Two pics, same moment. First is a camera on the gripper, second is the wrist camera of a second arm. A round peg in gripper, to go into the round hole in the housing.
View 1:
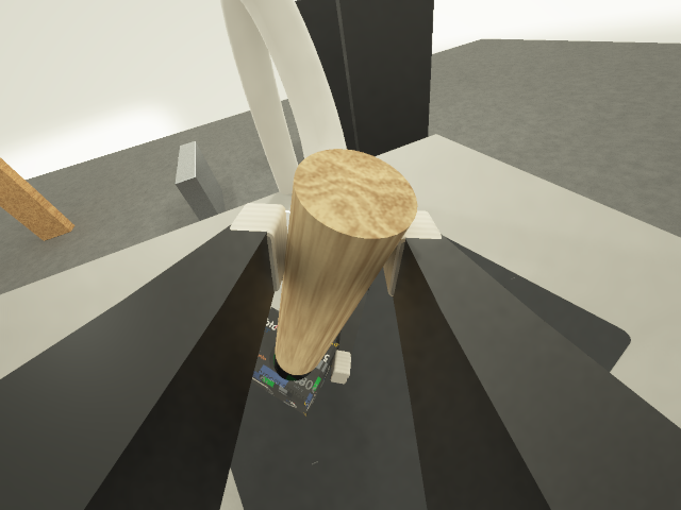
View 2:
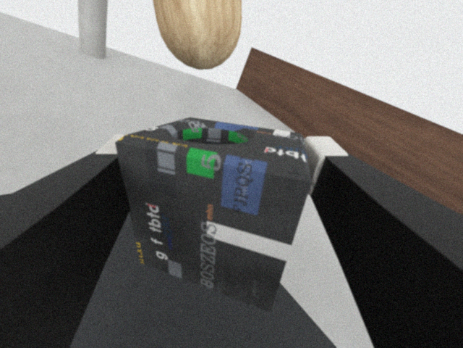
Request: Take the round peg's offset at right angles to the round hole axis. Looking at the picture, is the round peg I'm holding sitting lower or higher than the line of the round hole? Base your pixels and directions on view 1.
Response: lower

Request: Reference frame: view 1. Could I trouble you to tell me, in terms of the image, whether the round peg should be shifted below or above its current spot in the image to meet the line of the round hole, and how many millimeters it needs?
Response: Above, 3.8 mm

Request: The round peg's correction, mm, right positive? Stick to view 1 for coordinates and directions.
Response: -2.3 mm

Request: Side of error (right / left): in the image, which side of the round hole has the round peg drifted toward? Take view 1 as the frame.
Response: Right

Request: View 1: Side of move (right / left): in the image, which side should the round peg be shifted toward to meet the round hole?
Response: Left

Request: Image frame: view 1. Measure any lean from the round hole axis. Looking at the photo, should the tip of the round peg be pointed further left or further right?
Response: It should be pointed further right.
